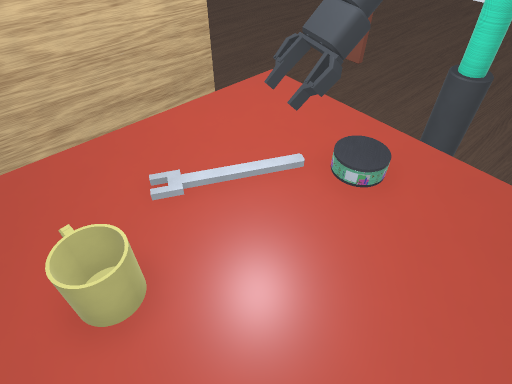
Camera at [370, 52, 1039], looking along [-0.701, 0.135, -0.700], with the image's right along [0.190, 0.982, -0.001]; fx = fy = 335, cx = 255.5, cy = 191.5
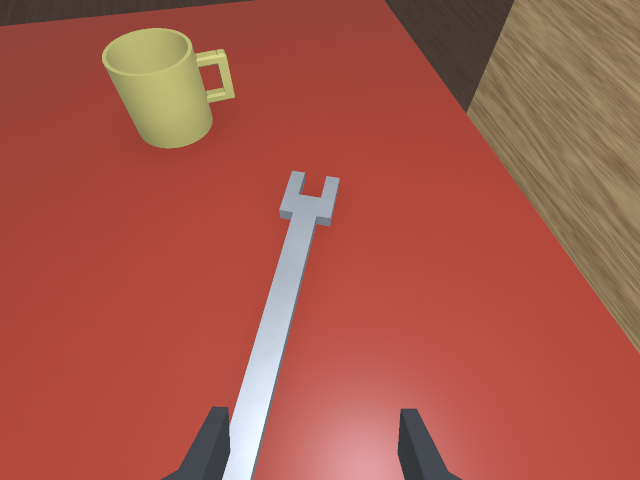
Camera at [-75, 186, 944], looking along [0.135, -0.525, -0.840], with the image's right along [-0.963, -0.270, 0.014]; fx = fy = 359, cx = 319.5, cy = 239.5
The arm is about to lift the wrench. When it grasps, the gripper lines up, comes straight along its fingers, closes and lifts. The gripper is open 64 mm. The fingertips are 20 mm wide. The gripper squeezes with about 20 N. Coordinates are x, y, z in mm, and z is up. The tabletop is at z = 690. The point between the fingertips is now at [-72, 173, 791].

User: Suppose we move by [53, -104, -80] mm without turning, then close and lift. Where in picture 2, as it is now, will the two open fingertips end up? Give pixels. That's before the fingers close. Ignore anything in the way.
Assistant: [241, 266] and [328, 267]

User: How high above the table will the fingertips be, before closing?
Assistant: 21 mm

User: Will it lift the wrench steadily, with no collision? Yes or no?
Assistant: No

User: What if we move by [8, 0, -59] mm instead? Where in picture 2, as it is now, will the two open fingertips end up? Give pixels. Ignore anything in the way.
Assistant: [238, 436] and [361, 437]

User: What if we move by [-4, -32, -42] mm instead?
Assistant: [276, 373] and [399, 374]

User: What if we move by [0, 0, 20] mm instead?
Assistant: [217, 424] and [411, 425]

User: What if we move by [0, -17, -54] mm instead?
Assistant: [262, 405] and [383, 406]
